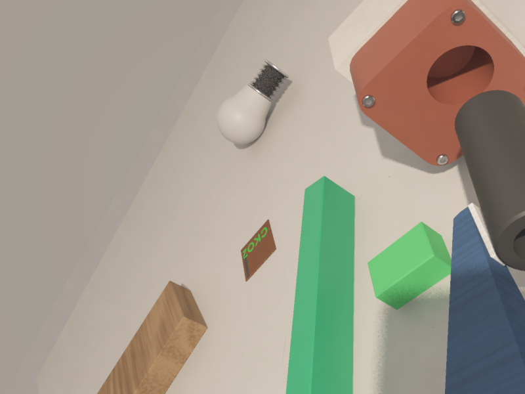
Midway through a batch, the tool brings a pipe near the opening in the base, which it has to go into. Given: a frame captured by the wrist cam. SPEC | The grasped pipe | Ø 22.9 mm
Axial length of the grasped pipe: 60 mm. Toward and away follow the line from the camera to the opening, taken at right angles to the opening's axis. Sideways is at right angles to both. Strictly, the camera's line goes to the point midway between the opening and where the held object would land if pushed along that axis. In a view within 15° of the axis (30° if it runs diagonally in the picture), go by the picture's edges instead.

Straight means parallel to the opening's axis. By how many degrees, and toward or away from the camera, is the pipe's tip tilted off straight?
5 degrees, away from the camera.
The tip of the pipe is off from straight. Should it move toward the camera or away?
toward
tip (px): (489, 120)
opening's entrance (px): (460, 76)
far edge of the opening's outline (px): (473, 98)
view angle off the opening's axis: 34 deg
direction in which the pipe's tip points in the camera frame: [0.11, -0.62, 0.78]
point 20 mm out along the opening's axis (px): (475, 102)
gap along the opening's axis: 32.3 mm
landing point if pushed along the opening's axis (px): (462, 75)
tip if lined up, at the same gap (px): (486, 121)
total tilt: 7 deg
